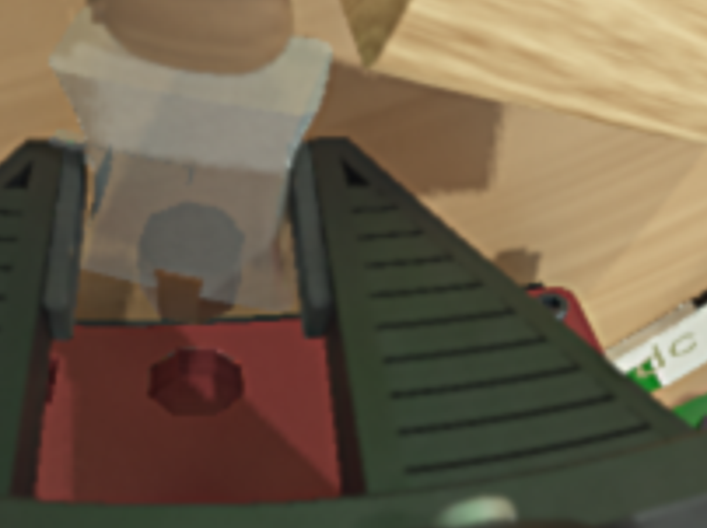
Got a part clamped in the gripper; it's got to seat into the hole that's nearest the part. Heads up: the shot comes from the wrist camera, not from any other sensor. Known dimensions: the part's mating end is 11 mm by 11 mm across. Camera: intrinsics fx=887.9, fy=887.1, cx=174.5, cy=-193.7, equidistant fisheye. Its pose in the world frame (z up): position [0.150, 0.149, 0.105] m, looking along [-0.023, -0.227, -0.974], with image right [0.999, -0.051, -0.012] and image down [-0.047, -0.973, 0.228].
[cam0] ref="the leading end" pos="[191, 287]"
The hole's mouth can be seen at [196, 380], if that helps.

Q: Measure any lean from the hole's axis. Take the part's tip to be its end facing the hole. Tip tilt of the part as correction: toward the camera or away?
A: As correction, the tip should be tilted 10° toward the camera.
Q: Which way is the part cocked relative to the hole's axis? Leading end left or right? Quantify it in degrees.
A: 2 degrees left
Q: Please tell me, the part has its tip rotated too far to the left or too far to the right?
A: Too far to the left.
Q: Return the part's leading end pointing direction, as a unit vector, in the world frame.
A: [-0.04, -0.98, -0.18]
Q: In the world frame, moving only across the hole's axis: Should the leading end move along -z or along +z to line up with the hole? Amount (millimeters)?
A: 5 mm -z
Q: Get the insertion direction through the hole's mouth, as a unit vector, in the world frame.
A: [0.00, -1.00, 0.00]
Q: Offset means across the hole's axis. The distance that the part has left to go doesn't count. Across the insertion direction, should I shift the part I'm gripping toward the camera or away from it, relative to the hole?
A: I should shift it away from the camera.
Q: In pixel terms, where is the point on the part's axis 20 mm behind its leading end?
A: [191, 176]
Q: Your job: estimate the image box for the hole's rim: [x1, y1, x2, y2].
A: [149, 348, 242, 415]
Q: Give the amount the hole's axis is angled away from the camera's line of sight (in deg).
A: 40
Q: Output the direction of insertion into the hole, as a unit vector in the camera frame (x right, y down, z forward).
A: [0.05, 0.97, 0.23]
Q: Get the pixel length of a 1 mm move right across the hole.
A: 7.3
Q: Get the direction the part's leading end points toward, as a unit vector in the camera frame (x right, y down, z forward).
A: [0.01, 0.92, 0.40]
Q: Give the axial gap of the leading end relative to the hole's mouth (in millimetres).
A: 24
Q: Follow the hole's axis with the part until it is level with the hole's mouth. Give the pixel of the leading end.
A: [198, 410]
